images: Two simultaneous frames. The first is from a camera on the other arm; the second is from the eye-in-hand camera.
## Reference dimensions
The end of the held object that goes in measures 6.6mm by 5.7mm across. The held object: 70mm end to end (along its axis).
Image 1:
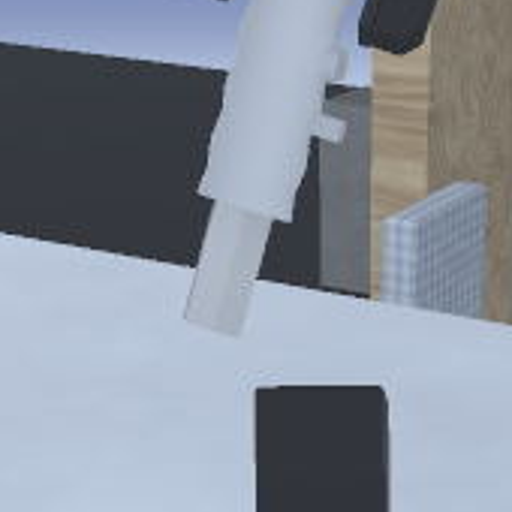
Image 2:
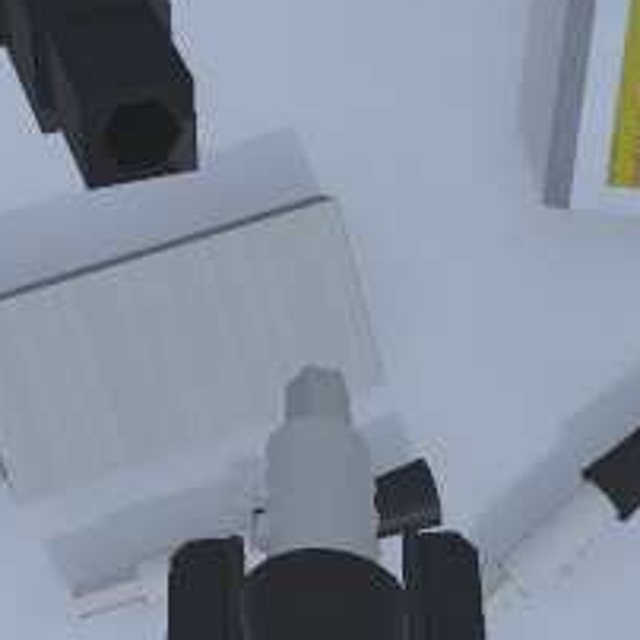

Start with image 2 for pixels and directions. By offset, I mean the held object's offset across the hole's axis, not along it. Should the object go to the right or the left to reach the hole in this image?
The left
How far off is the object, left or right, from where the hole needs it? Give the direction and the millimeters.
3.6 mm right
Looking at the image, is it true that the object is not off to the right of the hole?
No
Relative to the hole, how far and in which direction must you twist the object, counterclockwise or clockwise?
Twist it 15° counterclockwise.
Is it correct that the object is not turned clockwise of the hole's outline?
No
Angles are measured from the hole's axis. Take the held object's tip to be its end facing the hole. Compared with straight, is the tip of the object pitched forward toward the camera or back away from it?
The tip is pitched back away from the camera.
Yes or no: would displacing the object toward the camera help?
Yes
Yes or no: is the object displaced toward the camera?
No
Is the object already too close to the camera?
No
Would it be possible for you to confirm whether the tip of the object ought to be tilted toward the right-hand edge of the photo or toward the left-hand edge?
It ought to be tilted toward the left-hand edge.
